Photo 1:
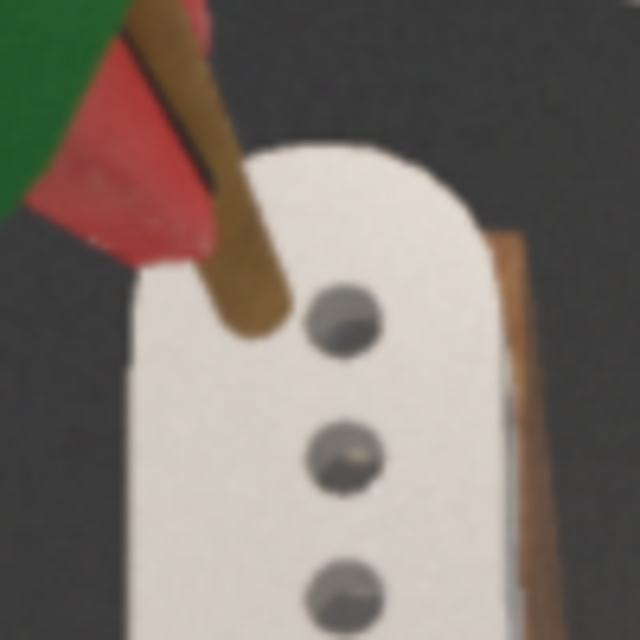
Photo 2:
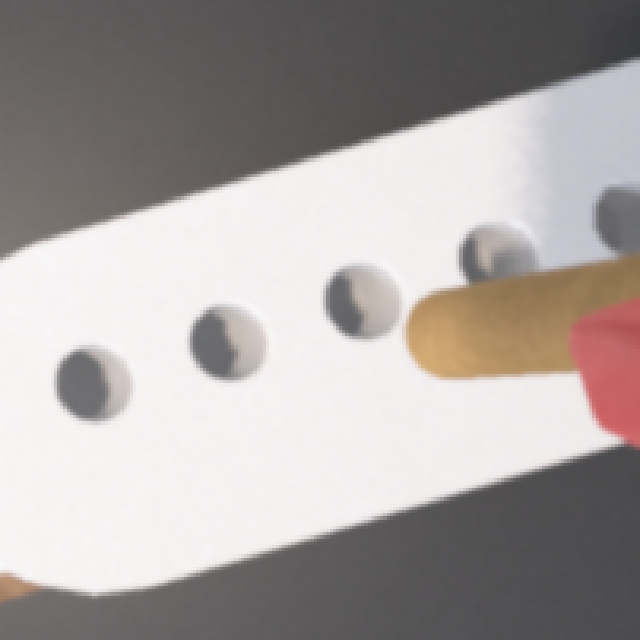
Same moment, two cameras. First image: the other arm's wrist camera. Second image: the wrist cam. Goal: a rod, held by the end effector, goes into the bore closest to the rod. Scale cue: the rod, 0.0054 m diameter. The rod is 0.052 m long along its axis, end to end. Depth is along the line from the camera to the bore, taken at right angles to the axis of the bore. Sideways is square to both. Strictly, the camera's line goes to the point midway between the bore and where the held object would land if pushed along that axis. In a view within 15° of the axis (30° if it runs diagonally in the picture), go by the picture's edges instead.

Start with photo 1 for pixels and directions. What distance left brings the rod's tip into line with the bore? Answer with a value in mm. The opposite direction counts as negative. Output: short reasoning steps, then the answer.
Tip at (254, 303), bore at (344, 458)
Gap along the axis ≈ 31.2 mm
Pushed straight in, it lands at (316, 467)
Its miss has a component of 30.0 px left
Scale that way ≈ 13.13 px/mm
Offset = 30.0 / 13.13 = 2.3 mm
So: -2.3
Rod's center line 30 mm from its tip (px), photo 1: (166, 93)
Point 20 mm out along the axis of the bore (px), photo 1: (309, 357)
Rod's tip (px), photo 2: (450, 334)
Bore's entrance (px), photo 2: (230, 341)
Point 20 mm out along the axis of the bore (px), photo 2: (342, 319)
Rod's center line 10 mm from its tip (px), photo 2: (550, 322)
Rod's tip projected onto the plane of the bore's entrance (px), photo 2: (247, 365)
